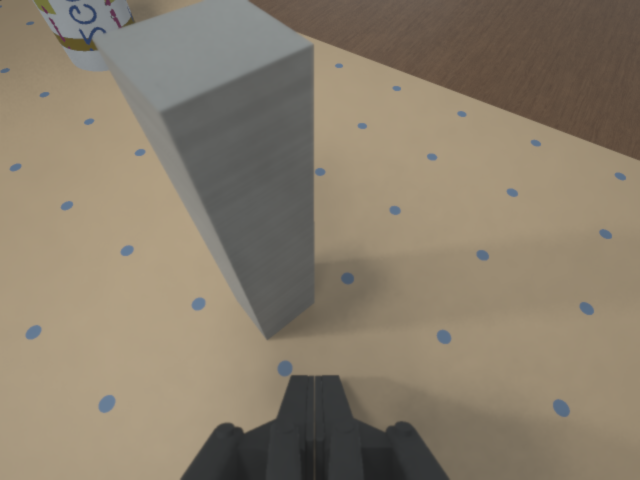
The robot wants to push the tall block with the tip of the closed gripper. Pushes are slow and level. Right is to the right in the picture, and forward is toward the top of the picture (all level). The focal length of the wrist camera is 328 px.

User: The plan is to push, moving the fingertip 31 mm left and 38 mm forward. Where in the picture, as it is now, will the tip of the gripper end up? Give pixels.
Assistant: (243, 301)

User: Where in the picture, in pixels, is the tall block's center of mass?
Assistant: (256, 234)

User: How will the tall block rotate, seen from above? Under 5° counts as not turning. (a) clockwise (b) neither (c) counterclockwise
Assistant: a

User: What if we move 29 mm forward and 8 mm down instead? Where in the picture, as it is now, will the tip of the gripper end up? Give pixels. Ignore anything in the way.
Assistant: (315, 329)

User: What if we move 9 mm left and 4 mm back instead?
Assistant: (291, 408)

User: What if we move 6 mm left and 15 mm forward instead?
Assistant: (299, 357)

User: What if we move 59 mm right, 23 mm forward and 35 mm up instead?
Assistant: (496, 307)

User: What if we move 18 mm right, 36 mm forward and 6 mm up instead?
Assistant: (357, 301)
